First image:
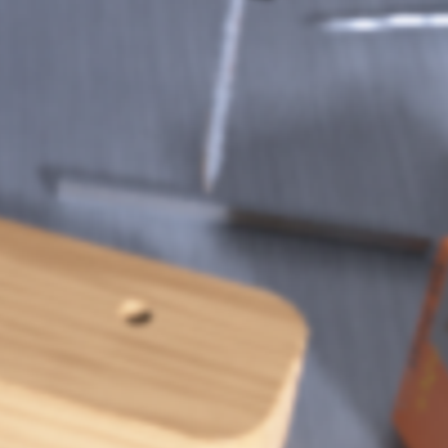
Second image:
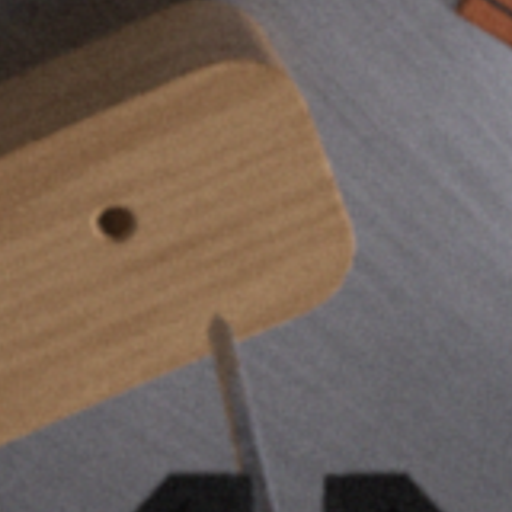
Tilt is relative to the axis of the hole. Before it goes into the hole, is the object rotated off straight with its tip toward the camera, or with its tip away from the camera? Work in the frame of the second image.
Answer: It's rotated with its tip away from the camera.
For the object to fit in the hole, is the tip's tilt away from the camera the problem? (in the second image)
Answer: Yes
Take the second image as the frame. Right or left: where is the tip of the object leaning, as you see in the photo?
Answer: right
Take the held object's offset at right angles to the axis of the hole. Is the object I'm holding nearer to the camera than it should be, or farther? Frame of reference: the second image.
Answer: It's nearer than it should be.
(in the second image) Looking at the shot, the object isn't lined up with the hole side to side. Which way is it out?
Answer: Right
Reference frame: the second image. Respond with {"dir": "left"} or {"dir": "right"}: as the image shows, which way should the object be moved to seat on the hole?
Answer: {"dir": "left"}
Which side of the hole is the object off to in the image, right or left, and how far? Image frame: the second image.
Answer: Right, 8 mm
